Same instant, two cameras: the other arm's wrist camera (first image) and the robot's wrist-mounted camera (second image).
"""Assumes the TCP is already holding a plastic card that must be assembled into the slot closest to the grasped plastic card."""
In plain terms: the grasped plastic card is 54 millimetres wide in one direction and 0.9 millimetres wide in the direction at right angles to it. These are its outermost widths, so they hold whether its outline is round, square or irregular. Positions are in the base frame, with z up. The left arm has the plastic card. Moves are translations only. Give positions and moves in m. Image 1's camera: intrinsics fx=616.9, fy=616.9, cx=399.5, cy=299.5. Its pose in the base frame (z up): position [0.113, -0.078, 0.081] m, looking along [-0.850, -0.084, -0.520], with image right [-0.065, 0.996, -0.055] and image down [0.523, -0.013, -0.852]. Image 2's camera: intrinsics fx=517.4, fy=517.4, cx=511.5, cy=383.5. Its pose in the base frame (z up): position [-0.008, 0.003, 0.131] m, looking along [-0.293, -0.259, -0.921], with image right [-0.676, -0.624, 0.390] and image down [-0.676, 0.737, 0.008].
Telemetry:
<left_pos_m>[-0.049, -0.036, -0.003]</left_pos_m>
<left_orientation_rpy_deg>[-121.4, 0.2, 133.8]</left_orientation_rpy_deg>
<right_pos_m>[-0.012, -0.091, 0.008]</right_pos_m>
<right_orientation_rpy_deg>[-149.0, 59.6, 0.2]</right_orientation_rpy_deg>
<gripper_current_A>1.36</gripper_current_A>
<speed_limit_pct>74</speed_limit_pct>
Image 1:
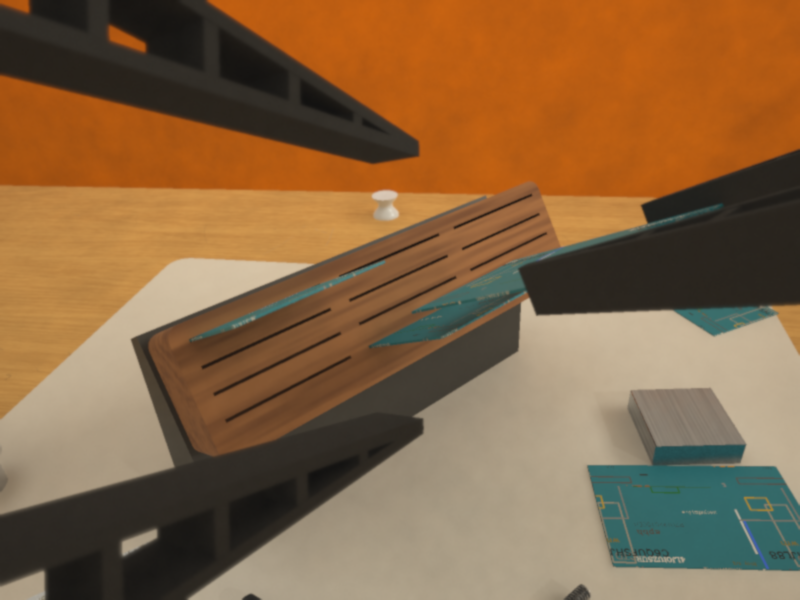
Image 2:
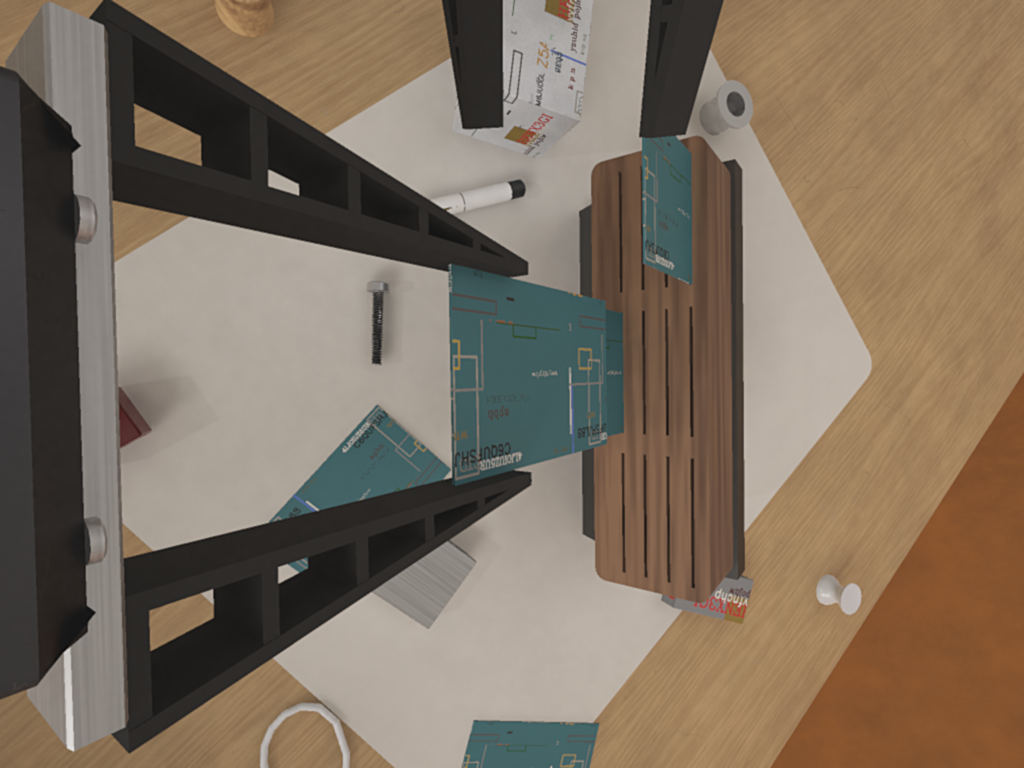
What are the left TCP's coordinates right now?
[-0.049, -0.036, -0.003]
